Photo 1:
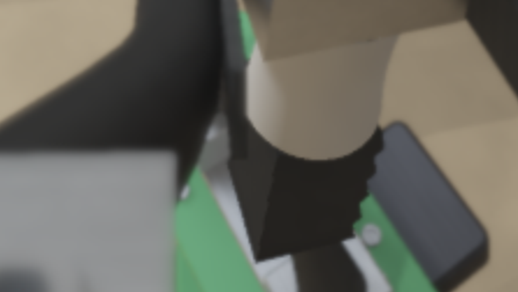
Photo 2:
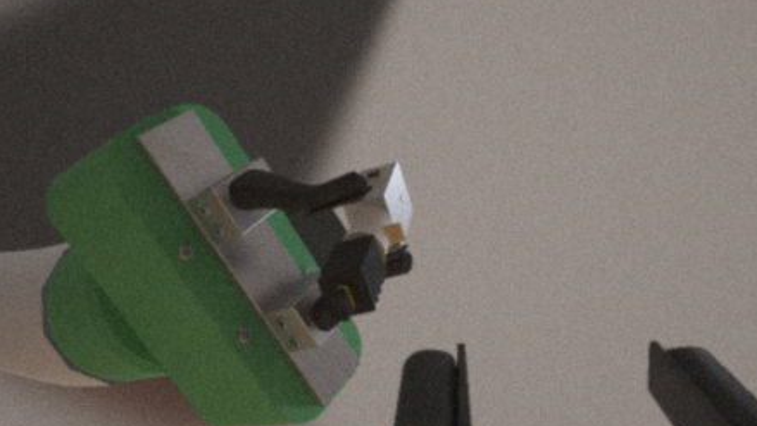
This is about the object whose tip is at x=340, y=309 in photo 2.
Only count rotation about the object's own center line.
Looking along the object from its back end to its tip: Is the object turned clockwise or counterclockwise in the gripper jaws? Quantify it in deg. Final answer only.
counterclockwise, 13°

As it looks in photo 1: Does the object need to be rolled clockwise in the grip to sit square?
yes

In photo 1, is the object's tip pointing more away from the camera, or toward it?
away

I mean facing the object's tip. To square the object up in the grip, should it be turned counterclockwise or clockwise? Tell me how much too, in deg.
counterclockwise, 13°

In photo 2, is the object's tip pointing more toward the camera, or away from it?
toward

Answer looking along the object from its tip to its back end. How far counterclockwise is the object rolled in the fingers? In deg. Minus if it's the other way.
-13
